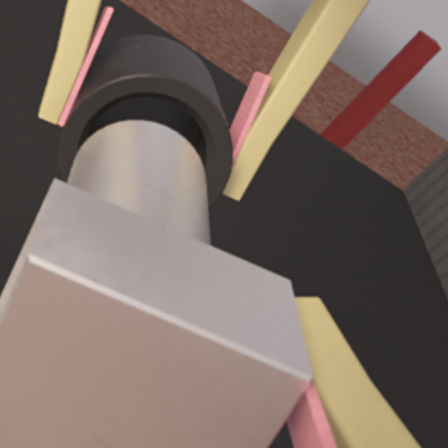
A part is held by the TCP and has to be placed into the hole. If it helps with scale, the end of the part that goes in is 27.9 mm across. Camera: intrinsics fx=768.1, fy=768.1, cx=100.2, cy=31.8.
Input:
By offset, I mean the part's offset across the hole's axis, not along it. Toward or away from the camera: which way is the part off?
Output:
Toward the camera
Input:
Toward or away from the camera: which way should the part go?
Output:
Away from the camera
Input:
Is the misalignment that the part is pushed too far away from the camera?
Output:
No
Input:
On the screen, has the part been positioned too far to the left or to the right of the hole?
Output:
It has been positioned too far to the left.
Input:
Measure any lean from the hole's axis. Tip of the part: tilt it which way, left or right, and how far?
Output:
4° to the left
